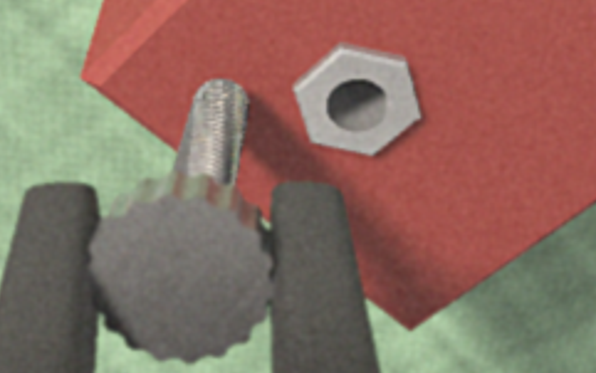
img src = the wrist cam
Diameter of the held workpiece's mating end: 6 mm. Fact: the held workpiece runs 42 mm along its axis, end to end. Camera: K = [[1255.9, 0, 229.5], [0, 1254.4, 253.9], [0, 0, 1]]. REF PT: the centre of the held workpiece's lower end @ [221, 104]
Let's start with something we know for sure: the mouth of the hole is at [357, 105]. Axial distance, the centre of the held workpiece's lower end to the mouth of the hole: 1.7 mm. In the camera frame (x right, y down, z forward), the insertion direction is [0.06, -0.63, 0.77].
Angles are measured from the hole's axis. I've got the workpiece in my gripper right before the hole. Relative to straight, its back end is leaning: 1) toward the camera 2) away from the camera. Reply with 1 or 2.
1

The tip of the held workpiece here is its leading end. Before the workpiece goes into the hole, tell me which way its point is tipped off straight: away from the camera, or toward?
Away

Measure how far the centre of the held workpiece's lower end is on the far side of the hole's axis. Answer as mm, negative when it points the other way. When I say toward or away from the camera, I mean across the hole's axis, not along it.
-0.5

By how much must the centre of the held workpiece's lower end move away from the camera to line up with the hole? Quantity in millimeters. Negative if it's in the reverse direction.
0.5

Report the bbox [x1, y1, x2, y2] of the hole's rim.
[326, 78, 388, 131]

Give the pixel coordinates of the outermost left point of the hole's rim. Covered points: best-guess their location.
[326, 104]

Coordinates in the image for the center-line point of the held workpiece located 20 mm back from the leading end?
[204, 174]

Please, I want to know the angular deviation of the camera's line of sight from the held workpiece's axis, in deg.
19.2

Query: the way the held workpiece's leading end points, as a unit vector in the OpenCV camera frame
[0.07, -0.43, 0.90]

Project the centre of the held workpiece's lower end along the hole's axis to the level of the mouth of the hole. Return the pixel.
[222, 95]
